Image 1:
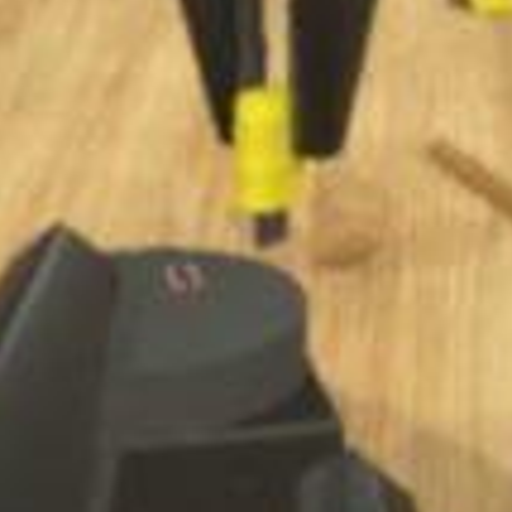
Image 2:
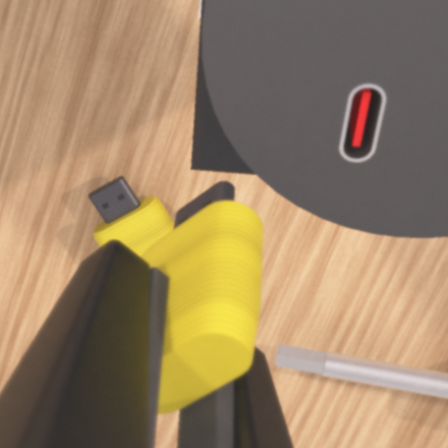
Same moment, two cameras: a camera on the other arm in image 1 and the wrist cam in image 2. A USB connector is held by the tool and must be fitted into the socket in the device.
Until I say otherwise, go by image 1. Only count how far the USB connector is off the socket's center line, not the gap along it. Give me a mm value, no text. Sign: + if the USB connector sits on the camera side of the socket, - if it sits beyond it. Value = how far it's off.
-13.5
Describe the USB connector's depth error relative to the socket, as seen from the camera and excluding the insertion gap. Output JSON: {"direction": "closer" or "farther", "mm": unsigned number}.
{"direction": "farther", "mm": 13.5}
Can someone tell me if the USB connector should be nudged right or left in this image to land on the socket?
It should be nudged left.
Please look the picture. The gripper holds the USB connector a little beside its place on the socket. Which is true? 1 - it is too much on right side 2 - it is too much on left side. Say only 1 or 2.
1
